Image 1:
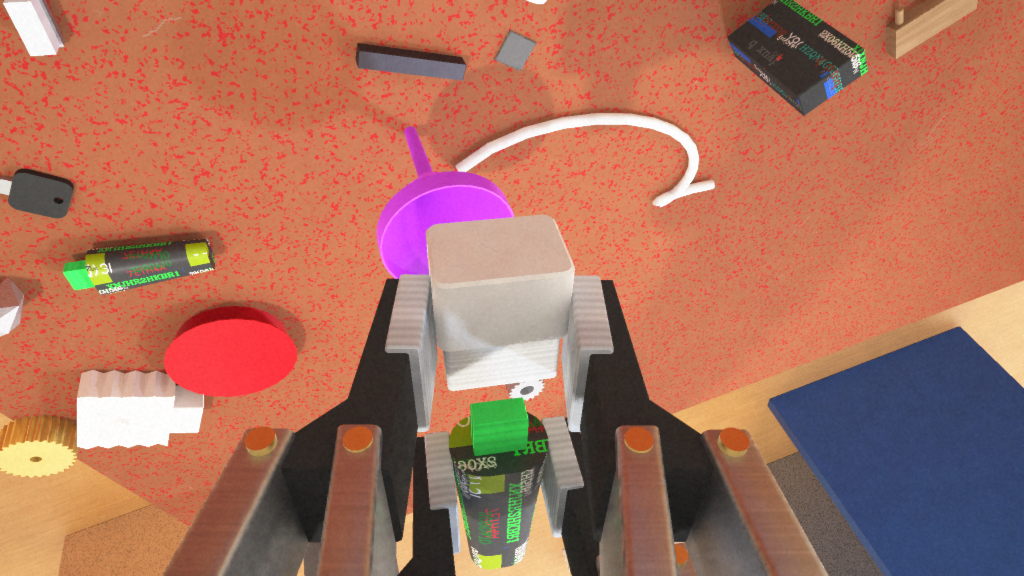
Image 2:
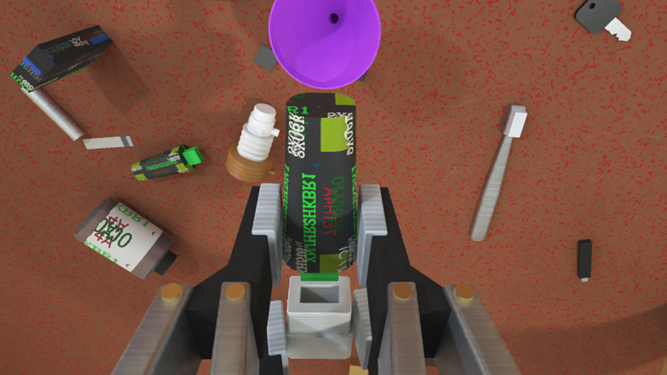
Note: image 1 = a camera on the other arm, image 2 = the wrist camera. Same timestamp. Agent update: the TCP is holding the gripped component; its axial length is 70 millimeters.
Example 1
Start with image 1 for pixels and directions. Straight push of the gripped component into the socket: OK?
Not yet. Move the gripped component 3 mm farther from the camera. Then push it straight in.
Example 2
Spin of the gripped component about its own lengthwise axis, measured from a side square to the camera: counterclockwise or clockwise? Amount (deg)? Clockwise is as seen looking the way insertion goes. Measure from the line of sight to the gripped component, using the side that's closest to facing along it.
10° clockwise
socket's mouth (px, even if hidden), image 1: [497, 356]
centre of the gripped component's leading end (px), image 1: [499, 410]
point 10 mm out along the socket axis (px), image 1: [496, 383]
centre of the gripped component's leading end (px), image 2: [319, 273]
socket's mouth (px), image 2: [319, 293]
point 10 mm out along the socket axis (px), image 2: [319, 277]
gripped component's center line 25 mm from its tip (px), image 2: [320, 226]
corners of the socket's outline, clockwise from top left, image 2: [300, 284], [338, 284], [339, 303], [299, 302]
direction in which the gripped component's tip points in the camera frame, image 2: [-0.03, 0.78, 0.63]
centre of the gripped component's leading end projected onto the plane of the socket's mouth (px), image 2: [319, 300]
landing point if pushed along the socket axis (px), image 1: [499, 366]
